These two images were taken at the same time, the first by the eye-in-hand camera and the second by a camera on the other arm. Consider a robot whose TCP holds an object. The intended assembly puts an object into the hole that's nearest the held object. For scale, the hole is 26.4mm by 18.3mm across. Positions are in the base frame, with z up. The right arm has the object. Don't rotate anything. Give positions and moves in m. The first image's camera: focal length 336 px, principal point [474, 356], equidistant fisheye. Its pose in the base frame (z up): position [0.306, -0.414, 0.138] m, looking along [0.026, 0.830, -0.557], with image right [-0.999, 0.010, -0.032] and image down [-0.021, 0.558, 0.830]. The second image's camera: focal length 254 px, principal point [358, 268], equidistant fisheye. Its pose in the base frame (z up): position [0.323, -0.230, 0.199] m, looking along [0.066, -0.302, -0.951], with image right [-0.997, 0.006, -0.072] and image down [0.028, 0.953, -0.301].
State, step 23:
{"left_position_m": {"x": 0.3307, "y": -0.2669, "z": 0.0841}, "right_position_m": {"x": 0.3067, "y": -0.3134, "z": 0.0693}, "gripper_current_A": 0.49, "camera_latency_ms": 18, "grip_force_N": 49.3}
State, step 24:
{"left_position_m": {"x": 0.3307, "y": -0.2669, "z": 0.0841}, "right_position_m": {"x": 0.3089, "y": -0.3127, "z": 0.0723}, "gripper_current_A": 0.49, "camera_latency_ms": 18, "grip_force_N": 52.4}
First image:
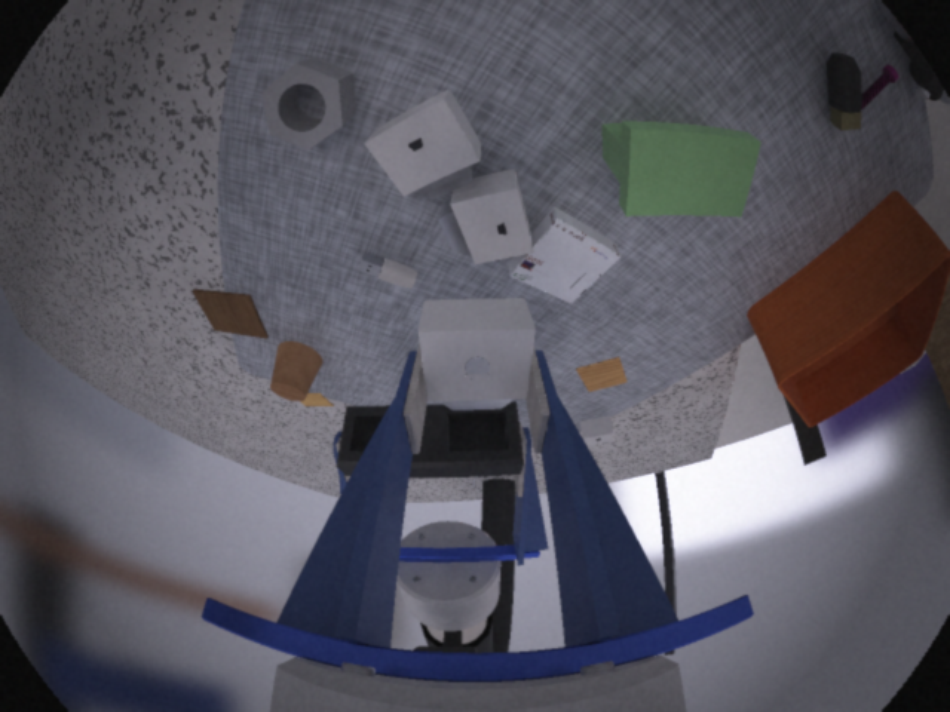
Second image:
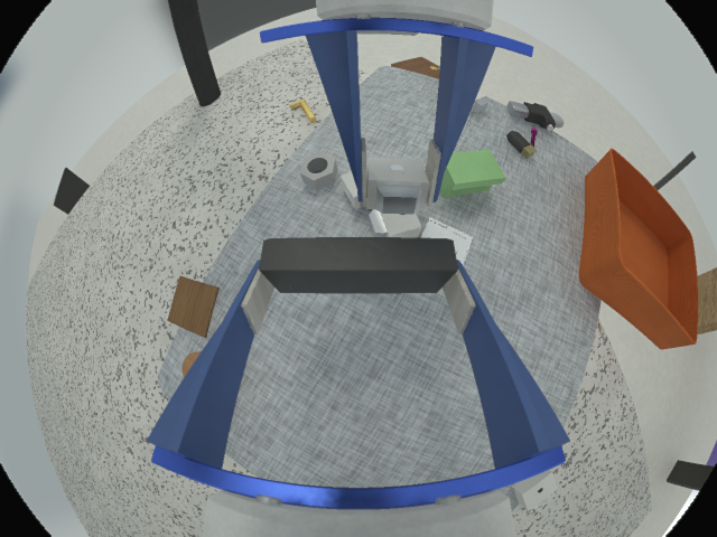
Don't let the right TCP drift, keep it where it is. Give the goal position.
{"x": 0.3089, "y": -0.3127, "z": 0.0723}
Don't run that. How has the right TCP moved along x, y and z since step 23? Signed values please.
{"x": 0.0022, "y": 0.0007, "z": 0.0030}
